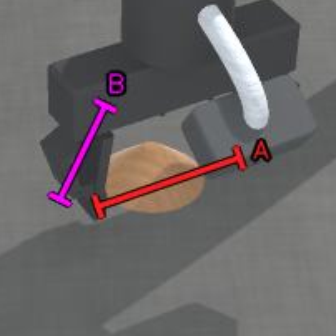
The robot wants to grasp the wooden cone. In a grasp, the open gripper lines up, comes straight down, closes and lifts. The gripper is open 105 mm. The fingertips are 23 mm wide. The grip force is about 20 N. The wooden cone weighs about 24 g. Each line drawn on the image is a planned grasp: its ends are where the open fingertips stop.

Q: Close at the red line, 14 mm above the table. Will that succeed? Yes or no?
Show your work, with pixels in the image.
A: Open fingertips: (97, 206) and (239, 157)
Way in: clear.
The fingers overlap it by 6 mm from their tips.
They meet a corner or a slope.
That's too steep for friction to hold.
Answer: No
